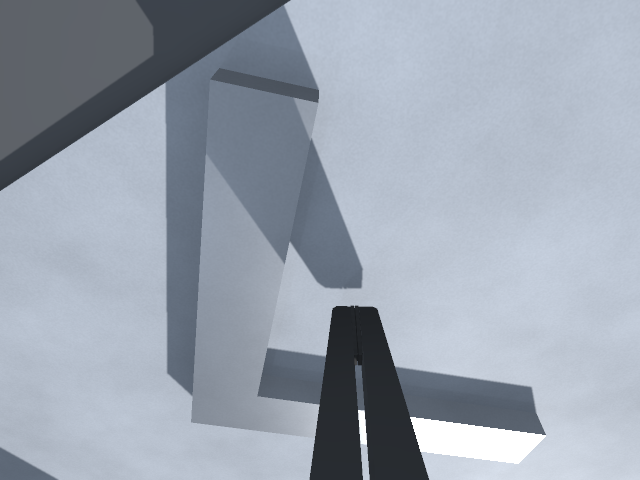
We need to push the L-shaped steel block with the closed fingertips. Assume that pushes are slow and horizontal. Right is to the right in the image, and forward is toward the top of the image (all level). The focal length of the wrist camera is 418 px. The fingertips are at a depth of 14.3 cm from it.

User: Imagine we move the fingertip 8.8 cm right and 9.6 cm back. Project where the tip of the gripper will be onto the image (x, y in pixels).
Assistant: (530, 456)

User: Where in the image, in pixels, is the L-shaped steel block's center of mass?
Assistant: (322, 363)

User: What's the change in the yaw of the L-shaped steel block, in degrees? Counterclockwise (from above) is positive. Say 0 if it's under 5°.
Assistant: -12

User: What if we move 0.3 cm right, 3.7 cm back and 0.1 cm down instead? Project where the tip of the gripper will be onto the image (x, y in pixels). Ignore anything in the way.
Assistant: (356, 376)

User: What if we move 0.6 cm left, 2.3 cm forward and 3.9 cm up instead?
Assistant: (340, 362)

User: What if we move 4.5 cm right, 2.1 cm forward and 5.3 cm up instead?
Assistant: (585, 424)

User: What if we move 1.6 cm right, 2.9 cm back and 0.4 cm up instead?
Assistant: (393, 373)
